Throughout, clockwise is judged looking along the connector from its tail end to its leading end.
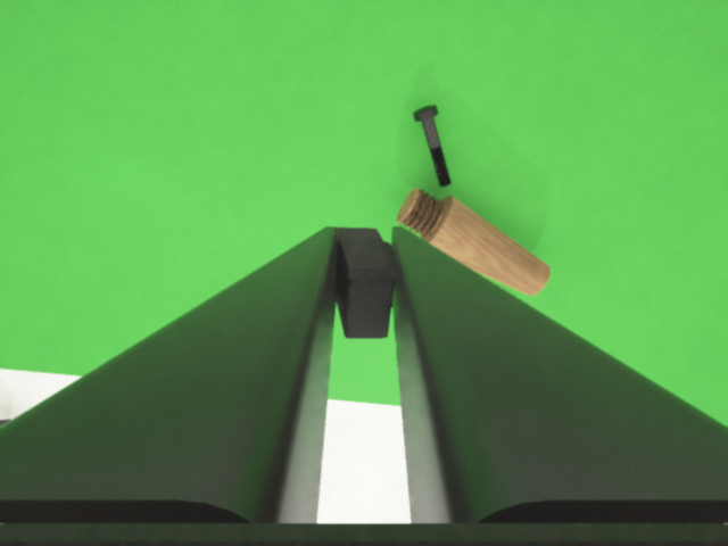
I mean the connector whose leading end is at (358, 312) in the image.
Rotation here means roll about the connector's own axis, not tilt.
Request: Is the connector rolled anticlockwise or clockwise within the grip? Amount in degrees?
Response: 9 degrees anticlockwise
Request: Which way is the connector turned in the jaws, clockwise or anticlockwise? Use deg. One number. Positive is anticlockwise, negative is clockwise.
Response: +9
